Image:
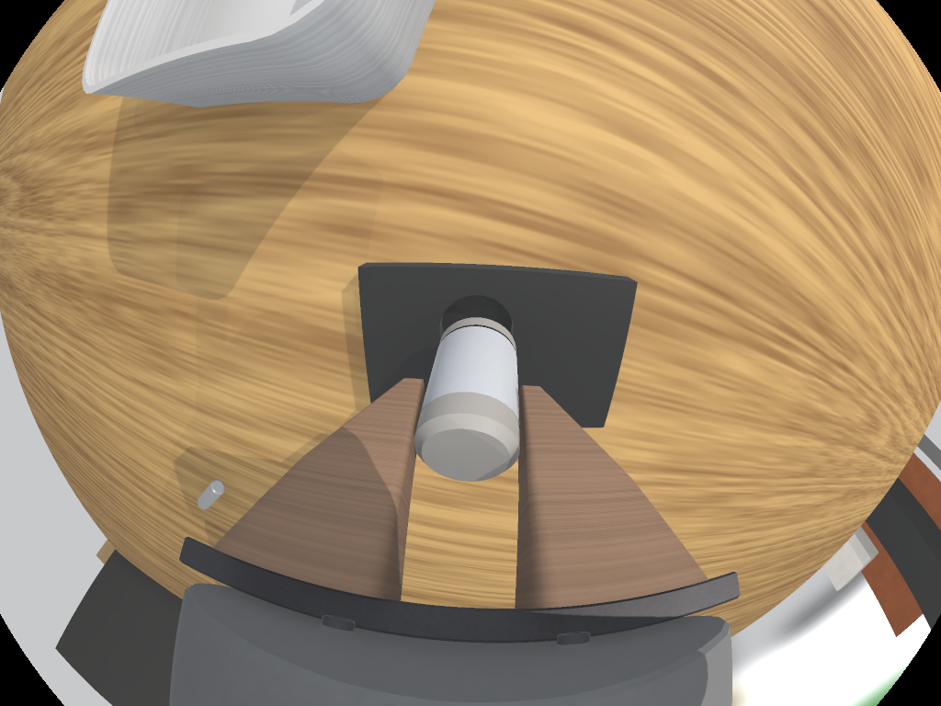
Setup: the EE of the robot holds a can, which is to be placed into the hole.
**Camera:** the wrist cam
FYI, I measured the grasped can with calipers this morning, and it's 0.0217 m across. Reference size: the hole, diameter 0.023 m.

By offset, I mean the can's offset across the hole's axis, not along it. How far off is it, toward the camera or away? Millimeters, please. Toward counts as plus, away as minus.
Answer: -1.4 mm
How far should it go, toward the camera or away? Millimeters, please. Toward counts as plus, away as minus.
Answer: +1.4 mm
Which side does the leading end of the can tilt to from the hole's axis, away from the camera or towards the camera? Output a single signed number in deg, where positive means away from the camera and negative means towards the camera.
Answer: -11
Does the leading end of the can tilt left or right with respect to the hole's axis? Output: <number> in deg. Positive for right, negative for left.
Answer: 2
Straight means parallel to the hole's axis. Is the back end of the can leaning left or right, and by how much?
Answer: Left, 2°
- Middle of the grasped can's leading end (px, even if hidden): (477, 346)
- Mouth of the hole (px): (476, 330)
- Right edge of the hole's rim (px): (513, 332)
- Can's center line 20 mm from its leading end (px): (472, 394)
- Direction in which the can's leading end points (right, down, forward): [0.08, -0.58, 0.81]
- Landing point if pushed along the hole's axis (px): (478, 335)
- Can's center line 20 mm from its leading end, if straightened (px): (476, 381)
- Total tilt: 11 deg
